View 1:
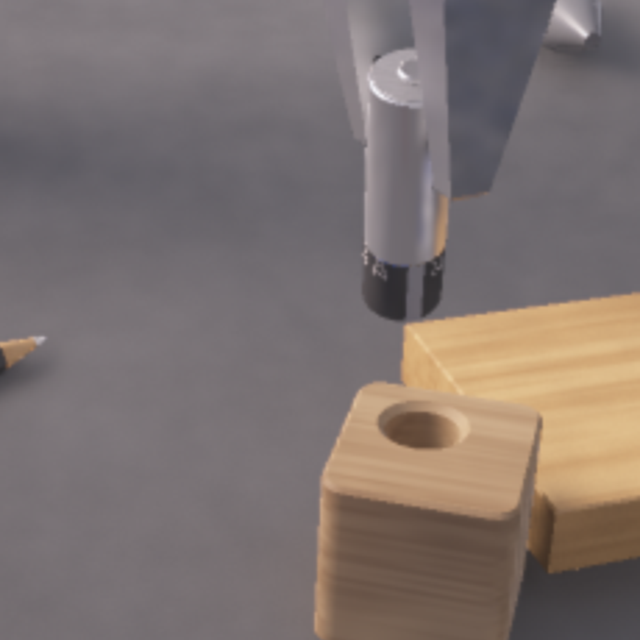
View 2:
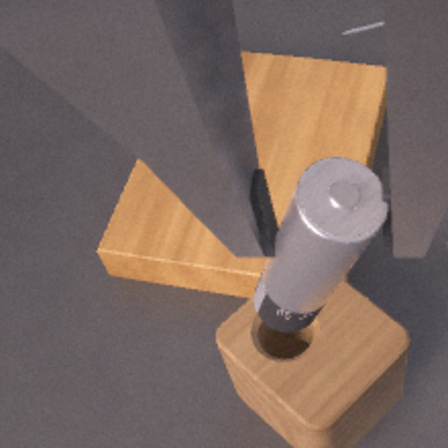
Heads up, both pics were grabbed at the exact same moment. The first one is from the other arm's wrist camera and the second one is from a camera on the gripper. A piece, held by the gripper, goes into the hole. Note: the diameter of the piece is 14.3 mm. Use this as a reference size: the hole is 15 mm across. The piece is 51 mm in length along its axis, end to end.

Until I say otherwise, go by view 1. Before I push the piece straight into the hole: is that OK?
Not yet. Swing the piece's upper end 19 degrees further from the camera, pivoting on its tip. Move the piece 5.9 mm to the right and 8.8 mm further from the camera. Then slide it straight in.
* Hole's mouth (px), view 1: (423, 424)
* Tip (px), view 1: (401, 294)
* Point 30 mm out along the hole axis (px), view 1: (434, 287)
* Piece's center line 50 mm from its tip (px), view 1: (414, 75)
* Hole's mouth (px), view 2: (285, 330)
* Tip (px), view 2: (286, 300)
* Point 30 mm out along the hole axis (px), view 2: (272, 268)
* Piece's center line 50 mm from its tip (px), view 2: (343, 197)
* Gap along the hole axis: 32.7 mm
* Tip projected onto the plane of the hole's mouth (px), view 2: (298, 364)
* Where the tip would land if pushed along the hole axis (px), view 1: (390, 446)
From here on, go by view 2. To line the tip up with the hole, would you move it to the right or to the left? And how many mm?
Left, 1.7 mm
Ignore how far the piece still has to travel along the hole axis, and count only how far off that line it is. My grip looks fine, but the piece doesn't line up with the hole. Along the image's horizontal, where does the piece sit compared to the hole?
To the right of it.
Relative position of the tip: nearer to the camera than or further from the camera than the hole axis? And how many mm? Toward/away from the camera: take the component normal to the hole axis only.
Nearer, 10.5 mm
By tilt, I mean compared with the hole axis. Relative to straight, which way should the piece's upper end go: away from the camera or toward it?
Its upper end should go away from the camera.
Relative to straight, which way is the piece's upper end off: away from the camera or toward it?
Its upper end is off toward the camera.
